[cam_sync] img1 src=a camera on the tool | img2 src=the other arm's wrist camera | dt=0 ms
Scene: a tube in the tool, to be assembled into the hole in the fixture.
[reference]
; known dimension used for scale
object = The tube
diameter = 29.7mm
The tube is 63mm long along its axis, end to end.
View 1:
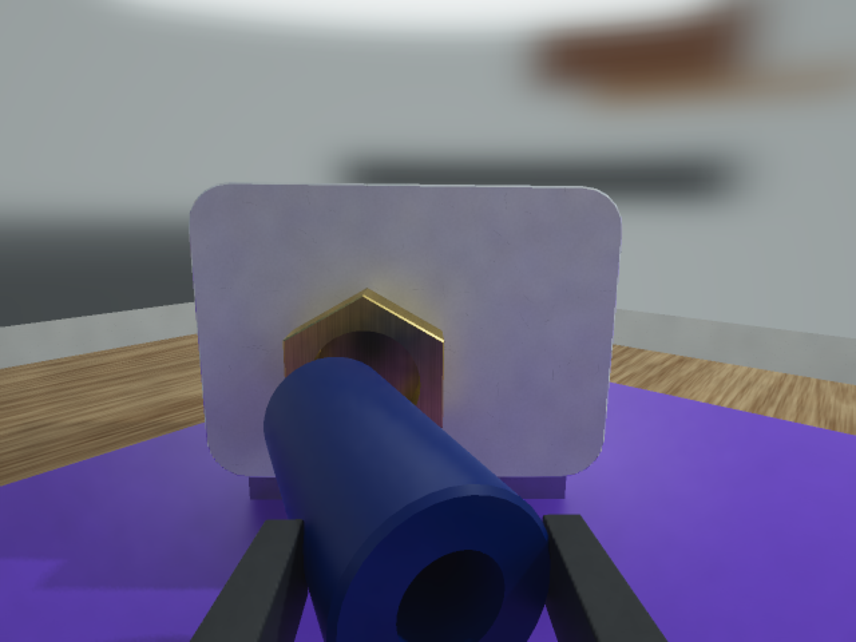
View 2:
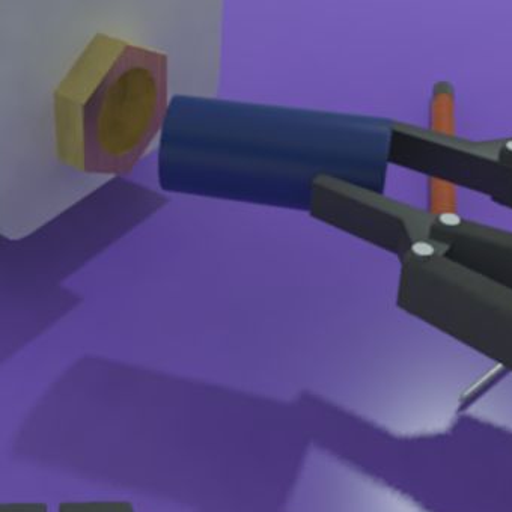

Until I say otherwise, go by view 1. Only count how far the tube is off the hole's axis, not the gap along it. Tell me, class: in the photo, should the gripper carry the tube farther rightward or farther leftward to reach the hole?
It should carry it farther rightward.
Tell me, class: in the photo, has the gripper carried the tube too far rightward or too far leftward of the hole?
It has carried it too far leftward.
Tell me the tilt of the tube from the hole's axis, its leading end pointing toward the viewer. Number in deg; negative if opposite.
-9
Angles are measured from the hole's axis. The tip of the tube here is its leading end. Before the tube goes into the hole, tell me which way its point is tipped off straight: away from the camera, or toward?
Away
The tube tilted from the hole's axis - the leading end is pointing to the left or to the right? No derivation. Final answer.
Left
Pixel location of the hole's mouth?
[364, 385]
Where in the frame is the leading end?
[331, 420]
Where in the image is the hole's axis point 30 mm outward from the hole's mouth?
[350, 432]
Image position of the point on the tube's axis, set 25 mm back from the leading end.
[362, 467]
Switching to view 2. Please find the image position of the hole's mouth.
[127, 111]
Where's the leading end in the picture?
[170, 142]
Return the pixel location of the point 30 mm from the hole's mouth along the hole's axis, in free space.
[205, 141]
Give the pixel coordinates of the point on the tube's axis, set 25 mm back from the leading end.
[253, 153]
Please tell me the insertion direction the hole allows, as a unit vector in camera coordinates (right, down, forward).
[-0.74, -0.32, 0.60]
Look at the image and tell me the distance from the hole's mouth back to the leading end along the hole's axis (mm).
21.1 mm
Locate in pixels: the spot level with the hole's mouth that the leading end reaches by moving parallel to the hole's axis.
[117, 121]
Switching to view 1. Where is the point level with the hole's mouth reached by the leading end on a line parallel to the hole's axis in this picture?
[344, 388]
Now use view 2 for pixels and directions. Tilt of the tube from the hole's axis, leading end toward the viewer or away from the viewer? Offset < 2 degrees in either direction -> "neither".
Toward
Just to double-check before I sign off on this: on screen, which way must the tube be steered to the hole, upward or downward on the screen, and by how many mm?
Upward, 4.0 mm
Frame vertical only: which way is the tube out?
Toward the bottom
